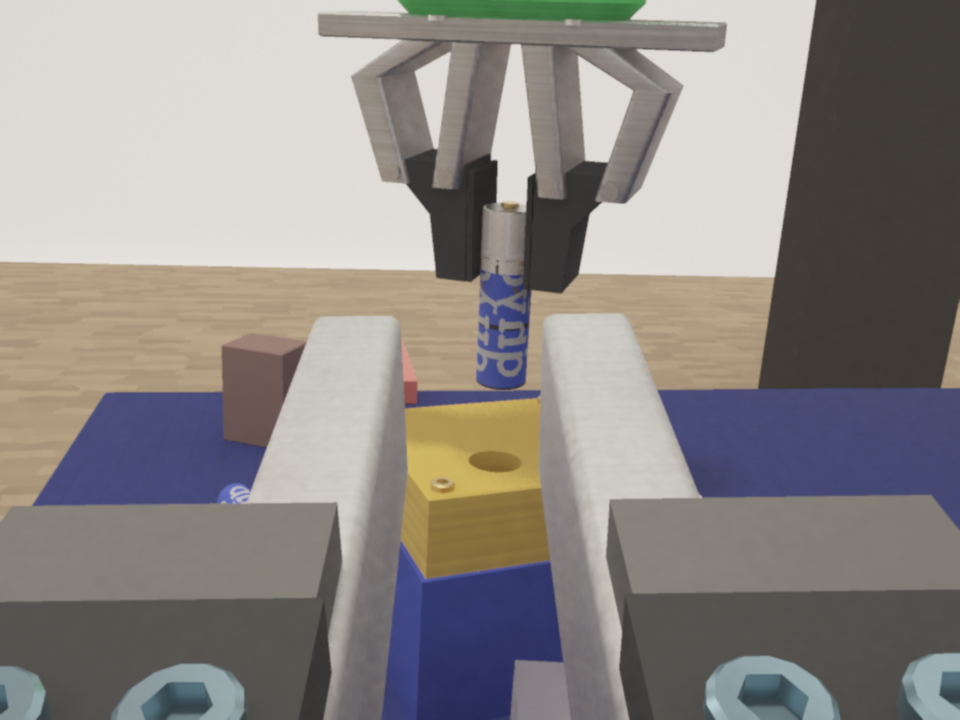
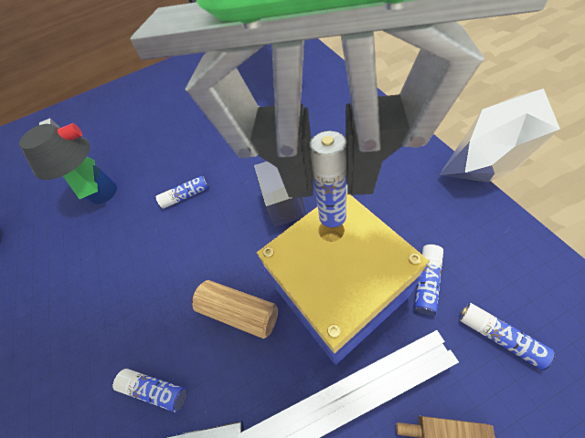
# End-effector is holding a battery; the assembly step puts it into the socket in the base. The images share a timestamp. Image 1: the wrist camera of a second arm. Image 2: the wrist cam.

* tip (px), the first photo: (500, 381)
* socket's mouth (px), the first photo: (495, 461)
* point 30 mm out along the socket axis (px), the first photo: (501, 361)
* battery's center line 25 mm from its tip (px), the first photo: (505, 297)
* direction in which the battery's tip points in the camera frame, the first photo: [-0.04, 0.94, 0.35]
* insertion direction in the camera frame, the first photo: [-0.06, 0.96, 0.28]
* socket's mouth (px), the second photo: (331, 230)
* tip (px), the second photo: (332, 216)
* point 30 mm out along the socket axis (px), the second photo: (329, 202)
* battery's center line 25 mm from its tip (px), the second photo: (330, 185)
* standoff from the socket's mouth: 23 mm
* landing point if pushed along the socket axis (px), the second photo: (333, 236)
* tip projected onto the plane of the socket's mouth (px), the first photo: (496, 455)
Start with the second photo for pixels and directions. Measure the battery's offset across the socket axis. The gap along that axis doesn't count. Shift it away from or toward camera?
Away
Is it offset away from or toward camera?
Toward
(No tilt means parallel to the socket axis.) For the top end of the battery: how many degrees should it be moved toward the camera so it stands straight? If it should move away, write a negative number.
+4.2°
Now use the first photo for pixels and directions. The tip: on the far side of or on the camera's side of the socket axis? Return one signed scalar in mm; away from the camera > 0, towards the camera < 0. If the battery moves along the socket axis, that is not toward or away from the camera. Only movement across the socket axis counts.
5
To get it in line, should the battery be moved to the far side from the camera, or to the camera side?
To the camera side, 5 mm.
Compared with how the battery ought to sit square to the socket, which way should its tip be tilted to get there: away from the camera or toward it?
Toward it
